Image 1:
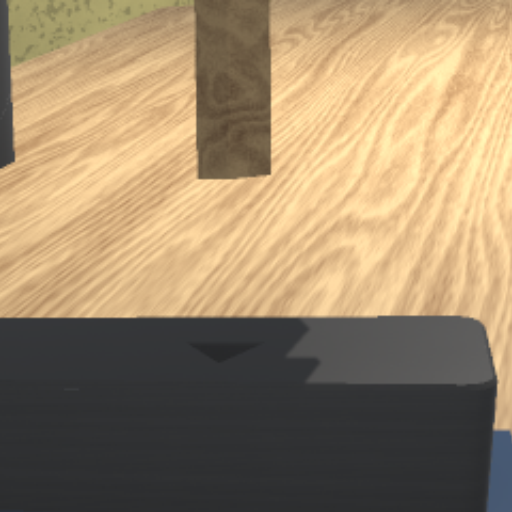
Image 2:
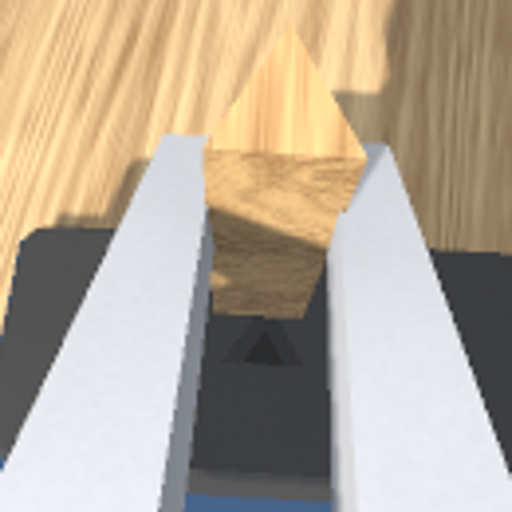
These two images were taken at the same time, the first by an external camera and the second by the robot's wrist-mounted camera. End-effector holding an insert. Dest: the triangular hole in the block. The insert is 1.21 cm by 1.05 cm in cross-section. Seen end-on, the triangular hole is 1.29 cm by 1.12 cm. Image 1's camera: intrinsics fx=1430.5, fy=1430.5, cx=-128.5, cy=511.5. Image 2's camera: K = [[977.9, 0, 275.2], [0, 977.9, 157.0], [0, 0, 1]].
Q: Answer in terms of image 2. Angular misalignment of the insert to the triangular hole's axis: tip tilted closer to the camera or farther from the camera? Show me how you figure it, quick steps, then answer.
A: If it were straight, the insert would be seen about 21° from end-on
It's seen about 12° from end-on
Its upper end leans 21 - 12 = 9° closer to the camera, so its tip points farther from the camera
Final answer: Farther
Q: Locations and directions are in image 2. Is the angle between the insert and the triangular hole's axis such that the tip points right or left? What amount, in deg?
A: Left, 1°
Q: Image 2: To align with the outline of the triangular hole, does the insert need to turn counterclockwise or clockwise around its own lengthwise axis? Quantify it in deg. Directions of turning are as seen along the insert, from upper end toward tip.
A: Clockwise, 1°
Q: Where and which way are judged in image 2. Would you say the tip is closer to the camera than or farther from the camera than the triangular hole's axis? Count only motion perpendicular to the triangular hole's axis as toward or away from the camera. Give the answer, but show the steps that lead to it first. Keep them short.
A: Image 2: tip at (258, 290), triangular hole at (264, 341)
Image 1: tip at (232, 178), triangular hole at (223, 349)
Let g be the gap along the axis, d the offset away from image 2's camera, and s the offset to the right in image 2
s ≈ -1.2 mm
In image 2 it looks 6.9 mm out along the axis: 0.3 g + 0.95 d + 0.01 s = 6.9
In image 1 it looks 28.5 mm out along the axis: 0.95 g - 0.3 d + 0.02 s = 28.5
Solving: g = 29.4 mm, d = -2.0 mm
Final answer: Closer
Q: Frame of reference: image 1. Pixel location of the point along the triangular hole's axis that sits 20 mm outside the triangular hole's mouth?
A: (223, 235)
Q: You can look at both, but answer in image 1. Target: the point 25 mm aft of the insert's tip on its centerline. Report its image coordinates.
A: (230, 21)
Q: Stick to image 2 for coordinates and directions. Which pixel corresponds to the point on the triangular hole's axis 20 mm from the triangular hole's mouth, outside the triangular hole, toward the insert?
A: (267, 299)
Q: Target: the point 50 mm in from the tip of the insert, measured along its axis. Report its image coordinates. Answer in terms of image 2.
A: (276, 176)
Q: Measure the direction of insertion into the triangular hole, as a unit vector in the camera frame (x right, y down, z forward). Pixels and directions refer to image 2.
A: [-0.03, 0.47, 0.88]
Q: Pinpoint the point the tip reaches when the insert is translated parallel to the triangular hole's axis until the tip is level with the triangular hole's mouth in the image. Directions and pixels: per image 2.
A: (256, 353)
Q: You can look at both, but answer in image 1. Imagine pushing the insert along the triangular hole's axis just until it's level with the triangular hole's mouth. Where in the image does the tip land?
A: (231, 345)
